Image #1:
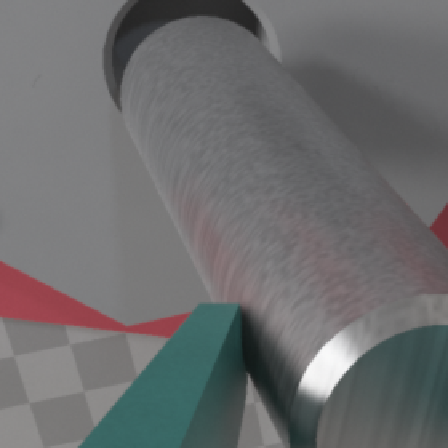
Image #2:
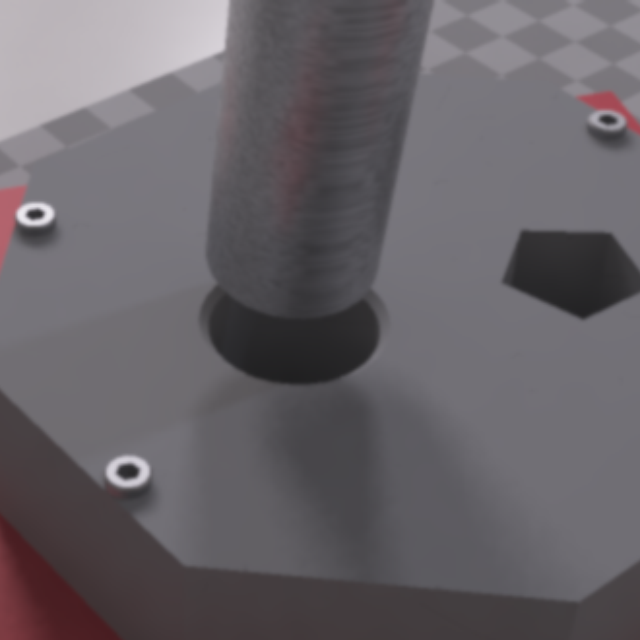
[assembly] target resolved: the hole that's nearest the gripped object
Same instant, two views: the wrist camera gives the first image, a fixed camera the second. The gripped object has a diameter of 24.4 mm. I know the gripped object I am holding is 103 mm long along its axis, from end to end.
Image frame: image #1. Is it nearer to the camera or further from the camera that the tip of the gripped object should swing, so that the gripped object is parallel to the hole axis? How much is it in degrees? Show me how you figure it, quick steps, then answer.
Tip at (199, 93)
50 mm back along its center line: (280, 212)
If it were straight, that would be at (228, 215)
The difference has a component of 9.9 px further from the camera
At about 7.69 px/mm, that's 9.9 / 7.69 = 1.3 mm
Its rear end leans asin(1.3 / 50) = 1° that way, so its tip points nearer to the camera
=> 1° further
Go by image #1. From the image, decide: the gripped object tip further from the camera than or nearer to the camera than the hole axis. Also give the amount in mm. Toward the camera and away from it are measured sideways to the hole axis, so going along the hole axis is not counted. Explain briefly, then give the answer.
Image #1: tip at (199, 93), hole at (193, 64)
Image #2: tip at (290, 265), hole at (294, 320)
Let g be the gap along the axis, d the offset away from image #1's camera, and s the offset to the right in image #1
s ≈ -0.1 mm
In image #1 it looks 4.3 mm out along the axis: 0.28 g + 0.96 d = 4.3
In image #2 it looks 7.7 mm out along the axis: 0.77 g - 0.44 d - 0.47 s = 7.7
Solving: g = 10.7 mm, d = 1.4 mm
=> 1.4 mm further
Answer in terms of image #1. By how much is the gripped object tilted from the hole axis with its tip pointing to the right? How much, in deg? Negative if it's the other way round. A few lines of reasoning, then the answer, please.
Tip at (199, 93)
50 mm back along its center line: (280, 212)
If it were straight, that would be at (228, 215)
The difference has a component of 51.4 px to the right
At about 8.27 px/mm, that's 51.4 / 8.27 = 6.2 mm
Its rear end leans asin(6.2 / 50) = 7° that way, so its tip points to the left
=> -7
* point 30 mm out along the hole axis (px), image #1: (207, 124)
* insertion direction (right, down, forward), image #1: [-0.22, -0.48, 0.85]
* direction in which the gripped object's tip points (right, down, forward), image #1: [-0.34, -0.47, 0.81]
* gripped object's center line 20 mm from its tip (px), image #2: (306, 157)
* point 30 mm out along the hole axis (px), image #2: (305, 148)
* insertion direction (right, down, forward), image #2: [0.00, 0.71, 0.71]
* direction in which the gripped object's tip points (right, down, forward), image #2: [-0.05, 0.62, 0.78]
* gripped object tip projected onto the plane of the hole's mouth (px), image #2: (287, 323)
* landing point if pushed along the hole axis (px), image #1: (194, 73)
